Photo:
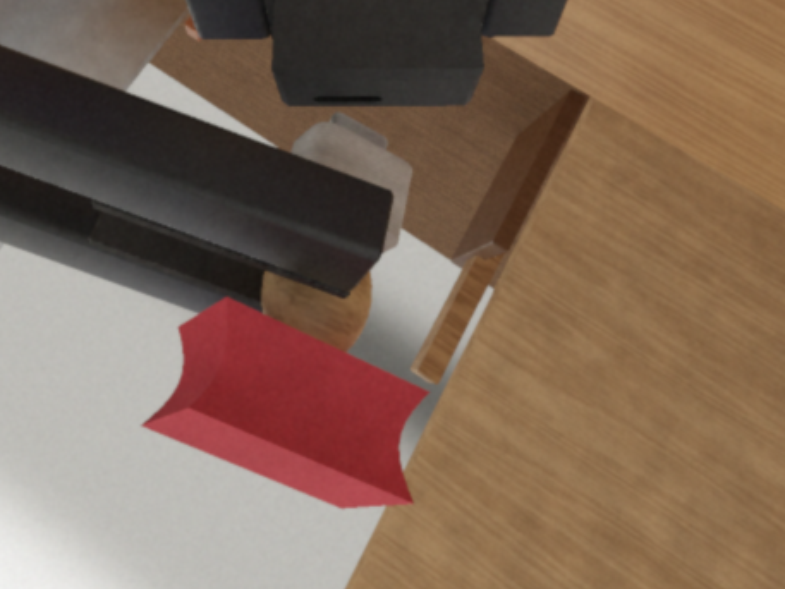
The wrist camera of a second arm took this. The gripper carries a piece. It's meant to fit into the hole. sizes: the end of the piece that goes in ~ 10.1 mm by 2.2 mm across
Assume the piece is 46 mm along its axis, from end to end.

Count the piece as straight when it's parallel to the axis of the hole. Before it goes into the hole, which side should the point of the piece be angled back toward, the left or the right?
It should be angled back toward the left.
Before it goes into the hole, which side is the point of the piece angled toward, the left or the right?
It's angled toward the right.
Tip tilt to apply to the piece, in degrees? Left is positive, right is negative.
+13°
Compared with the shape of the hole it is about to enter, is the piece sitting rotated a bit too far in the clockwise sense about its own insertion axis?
Yes
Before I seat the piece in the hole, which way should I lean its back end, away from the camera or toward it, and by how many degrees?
Away from the camera, by 19 degrees.
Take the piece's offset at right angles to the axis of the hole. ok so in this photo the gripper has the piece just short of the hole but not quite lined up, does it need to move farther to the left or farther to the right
farther to the left
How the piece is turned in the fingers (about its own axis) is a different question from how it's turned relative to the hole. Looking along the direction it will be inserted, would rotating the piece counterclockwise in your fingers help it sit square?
Yes
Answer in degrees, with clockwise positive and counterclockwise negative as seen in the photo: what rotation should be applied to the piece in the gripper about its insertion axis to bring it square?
-14°
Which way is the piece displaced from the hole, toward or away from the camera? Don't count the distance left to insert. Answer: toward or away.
away
